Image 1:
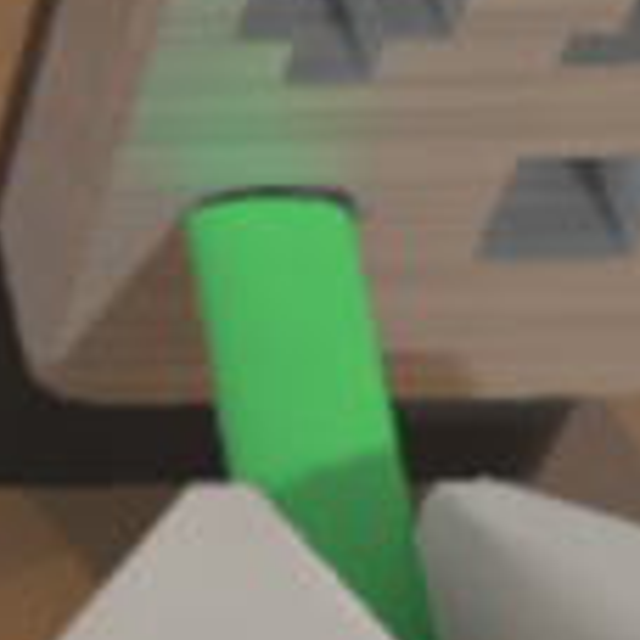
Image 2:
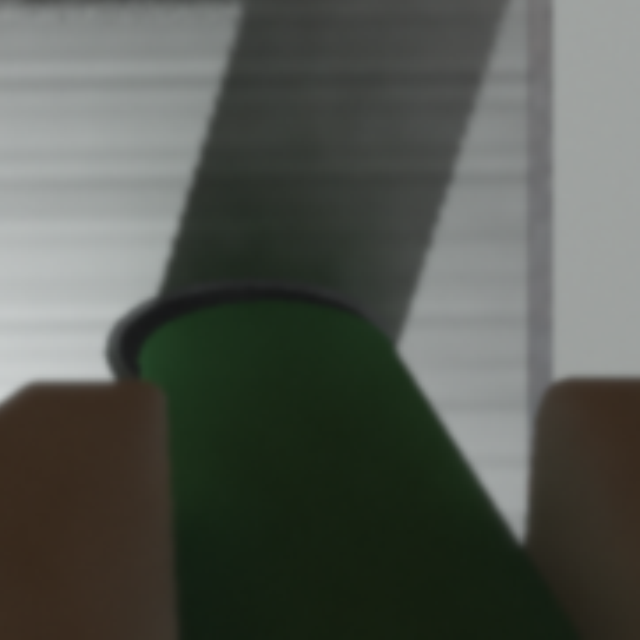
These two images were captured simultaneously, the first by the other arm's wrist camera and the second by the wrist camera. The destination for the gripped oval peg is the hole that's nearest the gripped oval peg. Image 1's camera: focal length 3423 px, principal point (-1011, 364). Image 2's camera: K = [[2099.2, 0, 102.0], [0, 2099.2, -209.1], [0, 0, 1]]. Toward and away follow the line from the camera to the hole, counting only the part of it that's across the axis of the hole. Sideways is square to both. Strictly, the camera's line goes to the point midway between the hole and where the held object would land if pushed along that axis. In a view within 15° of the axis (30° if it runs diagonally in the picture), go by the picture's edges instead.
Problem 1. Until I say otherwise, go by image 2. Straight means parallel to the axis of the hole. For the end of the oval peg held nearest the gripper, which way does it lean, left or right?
right
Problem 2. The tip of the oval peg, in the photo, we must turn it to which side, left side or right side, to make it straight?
right
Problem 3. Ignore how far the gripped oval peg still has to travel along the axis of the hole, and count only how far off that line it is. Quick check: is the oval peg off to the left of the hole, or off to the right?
It's off to the right.
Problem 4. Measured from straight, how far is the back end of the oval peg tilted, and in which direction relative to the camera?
6°, toward the camera
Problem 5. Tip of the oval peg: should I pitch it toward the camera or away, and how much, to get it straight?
Toward, 6°
